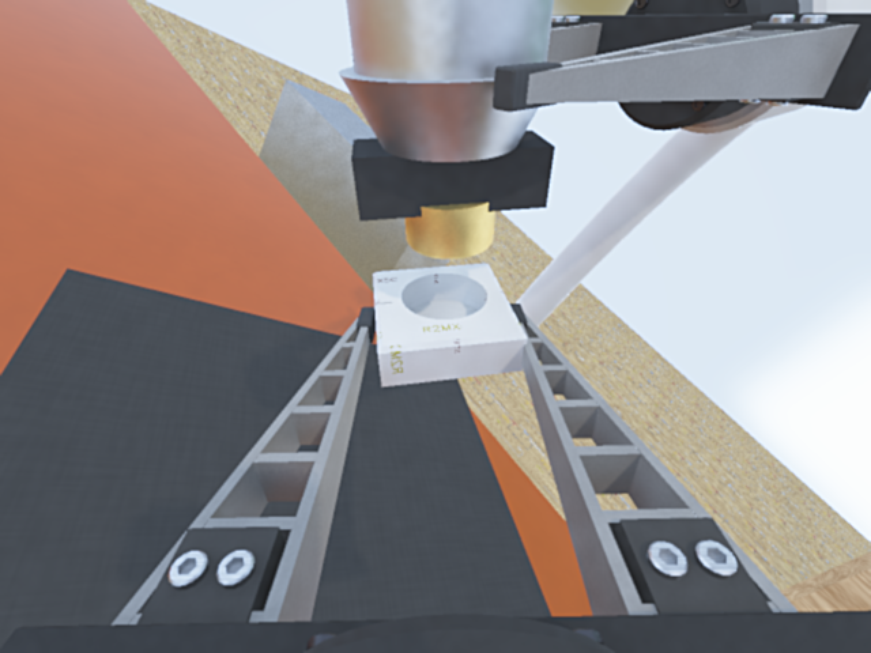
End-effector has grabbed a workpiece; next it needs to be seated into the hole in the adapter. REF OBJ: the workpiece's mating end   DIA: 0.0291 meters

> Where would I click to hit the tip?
[449, 239]

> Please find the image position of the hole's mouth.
[444, 294]

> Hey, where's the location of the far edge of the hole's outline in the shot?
[444, 273]

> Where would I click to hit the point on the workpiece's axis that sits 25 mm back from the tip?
[449, 162]

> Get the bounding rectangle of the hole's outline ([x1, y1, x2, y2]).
[401, 273, 487, 319]

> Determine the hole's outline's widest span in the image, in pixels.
86 px

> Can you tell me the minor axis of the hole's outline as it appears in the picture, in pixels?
46 px

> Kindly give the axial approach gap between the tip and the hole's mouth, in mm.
23.3 mm

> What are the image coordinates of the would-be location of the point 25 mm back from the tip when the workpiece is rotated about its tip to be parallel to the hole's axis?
[450, 162]

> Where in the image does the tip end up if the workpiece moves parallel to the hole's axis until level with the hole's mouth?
[448, 298]
